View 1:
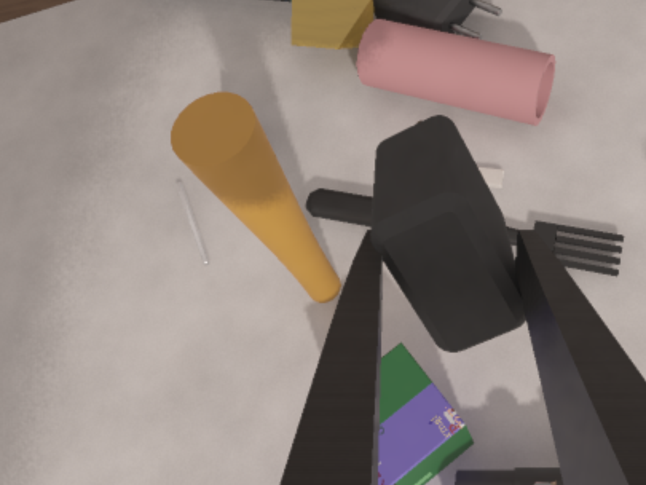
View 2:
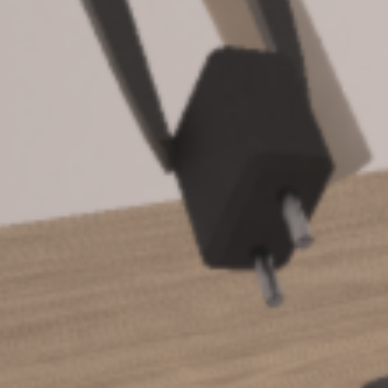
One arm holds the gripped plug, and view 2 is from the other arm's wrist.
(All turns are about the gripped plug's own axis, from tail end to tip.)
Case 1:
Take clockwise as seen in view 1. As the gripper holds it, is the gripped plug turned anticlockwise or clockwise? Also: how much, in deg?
28° anticlockwise

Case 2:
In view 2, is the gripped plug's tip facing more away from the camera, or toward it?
toward

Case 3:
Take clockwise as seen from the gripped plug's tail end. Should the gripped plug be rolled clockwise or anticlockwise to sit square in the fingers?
clockwise

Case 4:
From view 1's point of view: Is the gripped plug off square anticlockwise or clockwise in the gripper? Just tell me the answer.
anticlockwise
